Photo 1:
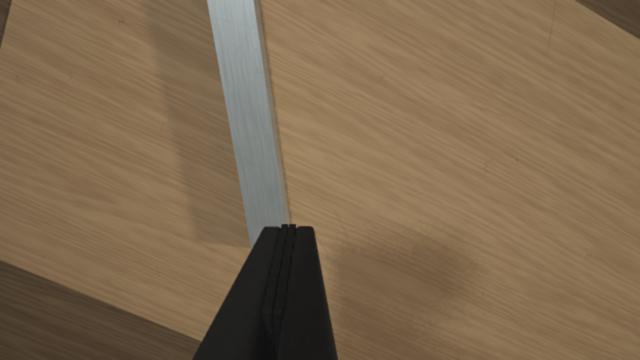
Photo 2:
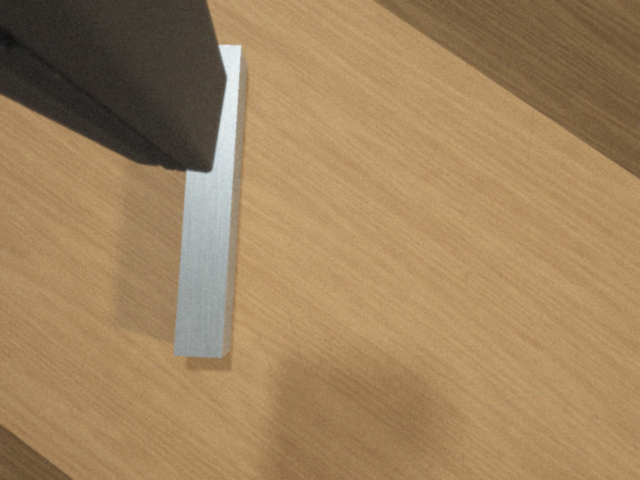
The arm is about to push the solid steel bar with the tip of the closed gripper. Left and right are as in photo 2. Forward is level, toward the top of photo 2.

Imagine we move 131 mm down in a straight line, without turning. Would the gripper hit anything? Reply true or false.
true
